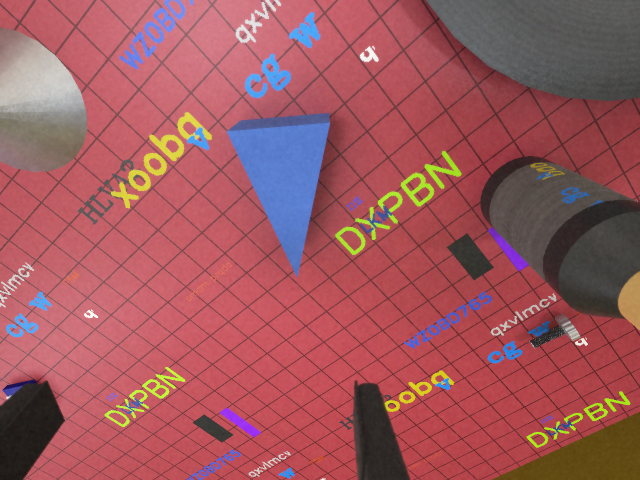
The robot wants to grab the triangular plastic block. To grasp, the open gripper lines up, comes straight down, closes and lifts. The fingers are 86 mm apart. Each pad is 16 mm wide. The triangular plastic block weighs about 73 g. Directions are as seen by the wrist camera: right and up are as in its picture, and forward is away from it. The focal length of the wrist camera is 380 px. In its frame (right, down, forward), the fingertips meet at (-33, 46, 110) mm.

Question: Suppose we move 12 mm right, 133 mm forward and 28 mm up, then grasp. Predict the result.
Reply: It's held firmly, and lifts cleanly.

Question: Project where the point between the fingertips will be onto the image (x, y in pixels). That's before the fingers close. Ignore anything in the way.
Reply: (287, 268)

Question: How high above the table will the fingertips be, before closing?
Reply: 20 mm

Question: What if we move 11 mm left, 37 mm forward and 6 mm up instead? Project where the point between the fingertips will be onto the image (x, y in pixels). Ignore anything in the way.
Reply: (205, 345)
